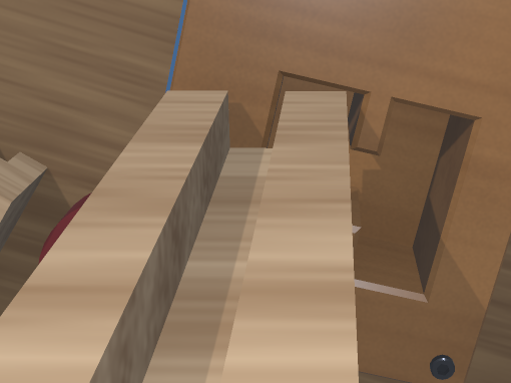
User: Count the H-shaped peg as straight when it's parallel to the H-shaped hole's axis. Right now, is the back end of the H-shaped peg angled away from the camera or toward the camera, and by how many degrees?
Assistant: Away from the camera, 2.6 degrees
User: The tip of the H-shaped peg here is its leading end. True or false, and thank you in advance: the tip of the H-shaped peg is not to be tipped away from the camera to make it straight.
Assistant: False
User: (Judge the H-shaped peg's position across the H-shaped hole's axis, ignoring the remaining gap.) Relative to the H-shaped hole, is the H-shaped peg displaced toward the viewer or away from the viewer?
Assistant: Toward the viewer
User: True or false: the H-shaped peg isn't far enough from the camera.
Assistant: True
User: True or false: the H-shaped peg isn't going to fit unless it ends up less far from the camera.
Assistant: False
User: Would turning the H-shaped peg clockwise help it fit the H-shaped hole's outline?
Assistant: Yes.
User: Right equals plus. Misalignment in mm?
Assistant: -17.8 mm
